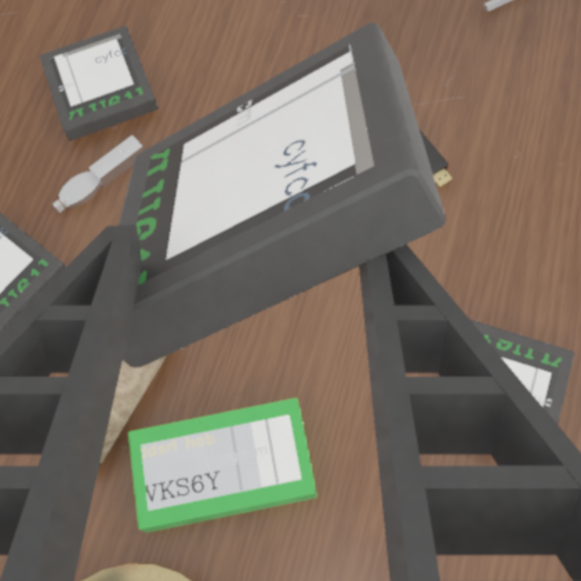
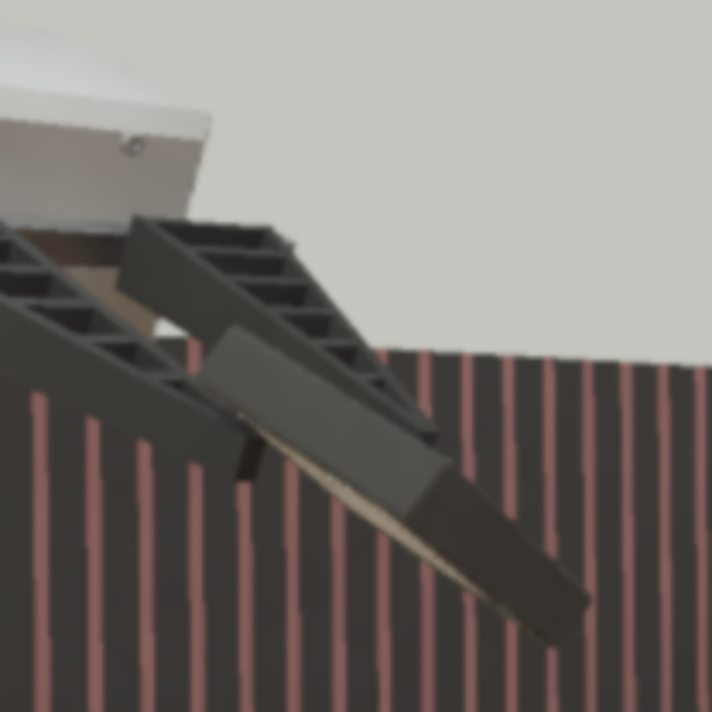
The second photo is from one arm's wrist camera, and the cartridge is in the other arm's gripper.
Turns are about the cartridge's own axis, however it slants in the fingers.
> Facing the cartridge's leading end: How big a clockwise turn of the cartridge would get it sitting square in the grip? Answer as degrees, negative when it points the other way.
-30.6
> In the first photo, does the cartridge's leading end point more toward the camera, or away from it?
Away
